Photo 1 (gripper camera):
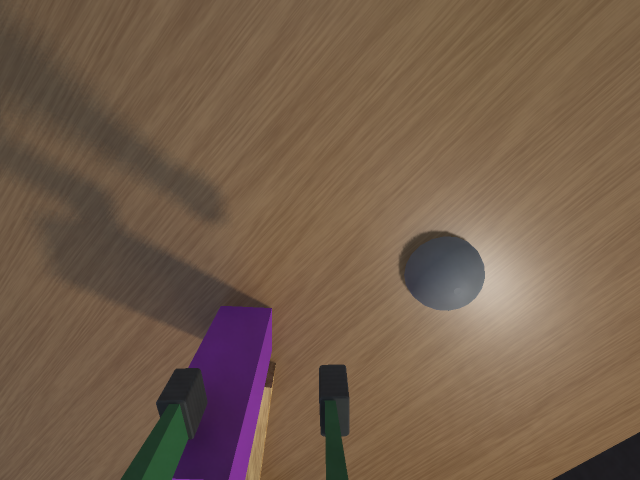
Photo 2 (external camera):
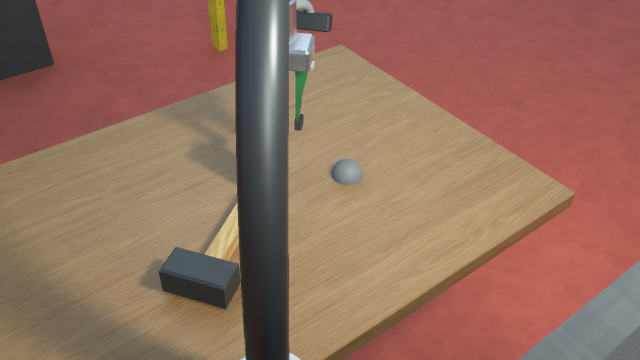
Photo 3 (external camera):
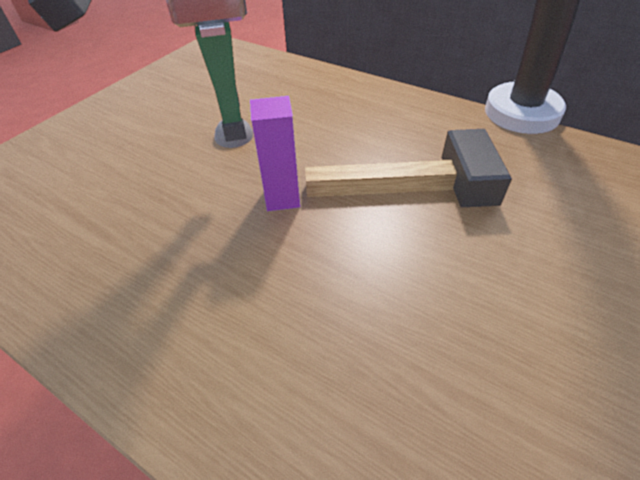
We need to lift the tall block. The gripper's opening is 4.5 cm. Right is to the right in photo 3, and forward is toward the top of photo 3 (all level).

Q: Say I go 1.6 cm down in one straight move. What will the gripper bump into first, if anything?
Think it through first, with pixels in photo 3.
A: Path of the gripper's tip: (233, 120) to (236, 135)
Height above the table: 8.2 cm to 6.6 cm
Nothing is in the way.
Answer: Nothing
